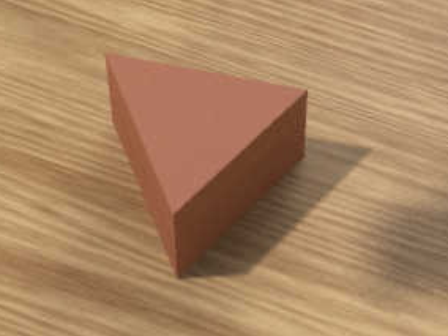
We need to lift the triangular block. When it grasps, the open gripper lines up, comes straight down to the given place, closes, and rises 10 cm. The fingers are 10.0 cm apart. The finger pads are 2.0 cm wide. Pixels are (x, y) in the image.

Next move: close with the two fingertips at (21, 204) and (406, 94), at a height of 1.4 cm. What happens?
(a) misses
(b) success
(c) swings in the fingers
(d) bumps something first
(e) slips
b
